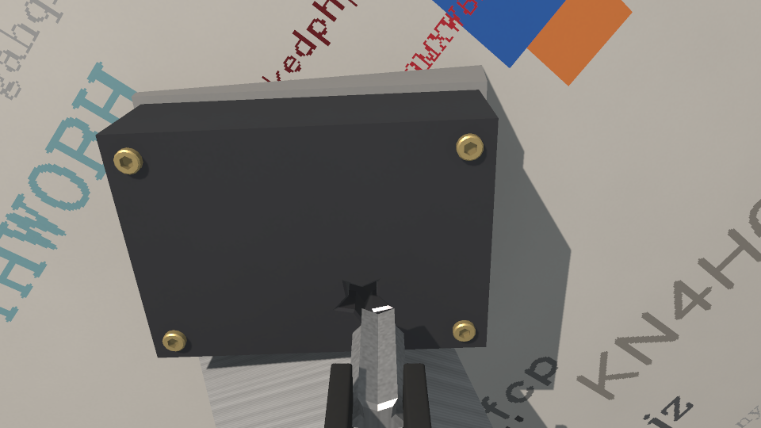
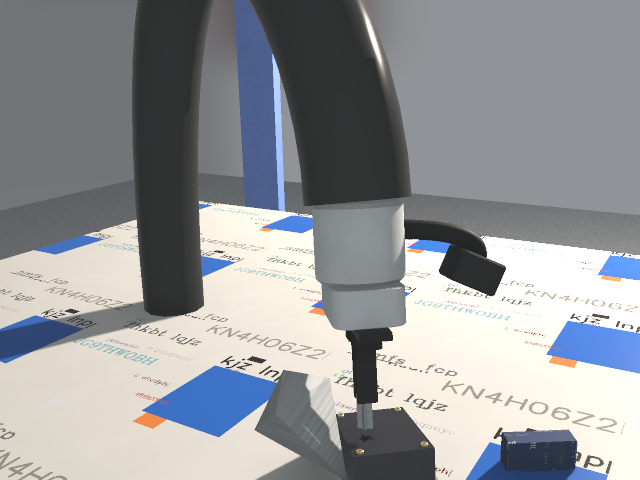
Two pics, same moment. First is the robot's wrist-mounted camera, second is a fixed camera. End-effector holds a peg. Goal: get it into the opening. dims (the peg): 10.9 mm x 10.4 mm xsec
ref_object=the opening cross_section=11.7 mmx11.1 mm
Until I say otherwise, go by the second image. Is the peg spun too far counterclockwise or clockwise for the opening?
Clockwise
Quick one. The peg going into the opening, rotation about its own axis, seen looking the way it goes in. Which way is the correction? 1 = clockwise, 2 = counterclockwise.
2
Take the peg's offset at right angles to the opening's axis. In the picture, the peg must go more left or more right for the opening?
More left
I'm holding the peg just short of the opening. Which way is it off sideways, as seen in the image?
Right.
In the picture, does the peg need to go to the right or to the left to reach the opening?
It needs to go to the left.
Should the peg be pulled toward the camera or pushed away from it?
pushed
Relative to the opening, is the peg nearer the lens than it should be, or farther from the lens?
Nearer
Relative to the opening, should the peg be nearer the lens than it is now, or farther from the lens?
Farther
